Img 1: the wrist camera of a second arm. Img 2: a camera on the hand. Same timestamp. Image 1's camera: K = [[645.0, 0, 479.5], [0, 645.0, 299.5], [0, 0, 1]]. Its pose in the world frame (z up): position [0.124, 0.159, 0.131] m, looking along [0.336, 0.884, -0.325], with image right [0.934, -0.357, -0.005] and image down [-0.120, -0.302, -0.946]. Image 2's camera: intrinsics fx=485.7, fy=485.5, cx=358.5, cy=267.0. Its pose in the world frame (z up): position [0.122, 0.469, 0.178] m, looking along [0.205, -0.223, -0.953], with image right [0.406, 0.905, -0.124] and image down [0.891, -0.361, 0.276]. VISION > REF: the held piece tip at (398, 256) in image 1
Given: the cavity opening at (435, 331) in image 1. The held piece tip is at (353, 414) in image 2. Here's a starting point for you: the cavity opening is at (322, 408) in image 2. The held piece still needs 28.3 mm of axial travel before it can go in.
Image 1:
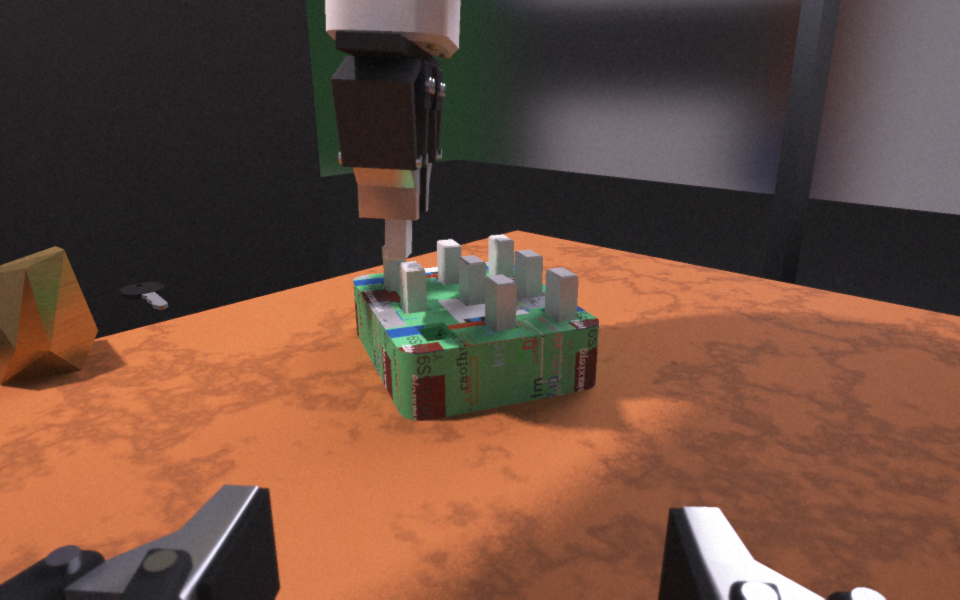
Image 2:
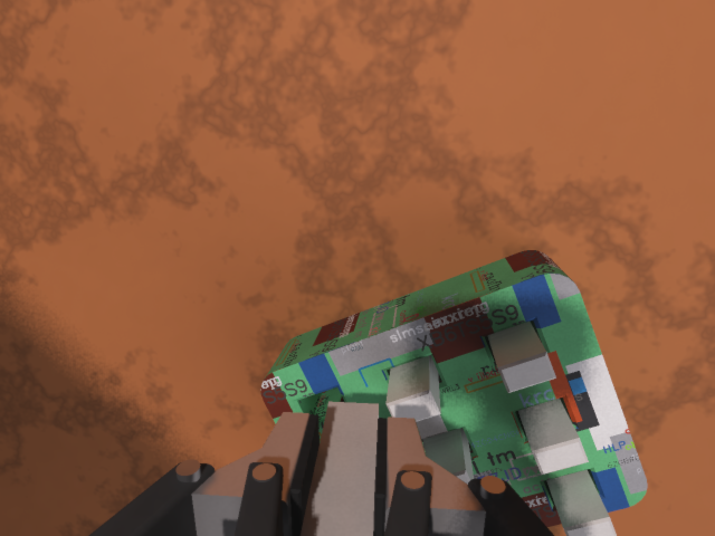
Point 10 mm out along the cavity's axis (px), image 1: (434, 309)
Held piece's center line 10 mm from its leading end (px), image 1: (398, 233)
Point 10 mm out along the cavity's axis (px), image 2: (316, 424)
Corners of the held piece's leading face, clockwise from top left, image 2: (331, 402), (376, 404), (375, 426), (331, 424)
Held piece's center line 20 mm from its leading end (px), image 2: (347, 463)
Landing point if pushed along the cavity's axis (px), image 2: (364, 367)
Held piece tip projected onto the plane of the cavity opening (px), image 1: (401, 318)
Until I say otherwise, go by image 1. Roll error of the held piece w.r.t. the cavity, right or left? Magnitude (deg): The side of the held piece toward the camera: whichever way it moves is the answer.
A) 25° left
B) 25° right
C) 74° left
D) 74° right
A
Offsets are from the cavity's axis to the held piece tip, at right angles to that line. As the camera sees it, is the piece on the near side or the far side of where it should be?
the far side
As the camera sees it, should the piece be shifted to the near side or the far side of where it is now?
the near side
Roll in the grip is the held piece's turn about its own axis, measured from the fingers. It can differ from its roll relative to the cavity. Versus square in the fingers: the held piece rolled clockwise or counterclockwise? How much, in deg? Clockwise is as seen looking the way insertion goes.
0°
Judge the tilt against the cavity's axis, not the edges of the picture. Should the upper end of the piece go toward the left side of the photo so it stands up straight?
Yes
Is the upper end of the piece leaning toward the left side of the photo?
No
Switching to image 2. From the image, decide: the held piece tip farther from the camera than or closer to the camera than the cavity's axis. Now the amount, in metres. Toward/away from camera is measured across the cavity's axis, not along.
0.0204 m closer
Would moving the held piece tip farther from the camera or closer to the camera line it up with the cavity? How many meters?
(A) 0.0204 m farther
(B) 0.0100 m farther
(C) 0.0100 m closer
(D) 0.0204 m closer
A
